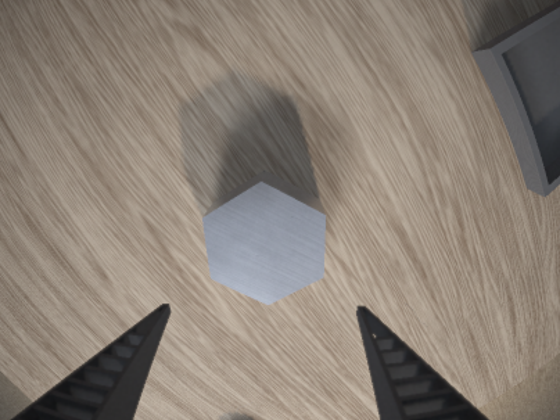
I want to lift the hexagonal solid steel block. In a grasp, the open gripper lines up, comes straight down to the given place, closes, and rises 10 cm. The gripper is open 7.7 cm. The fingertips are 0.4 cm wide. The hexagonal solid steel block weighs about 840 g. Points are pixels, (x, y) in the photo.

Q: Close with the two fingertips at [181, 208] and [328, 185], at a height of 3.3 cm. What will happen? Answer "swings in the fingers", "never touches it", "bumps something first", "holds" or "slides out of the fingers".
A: never touches it
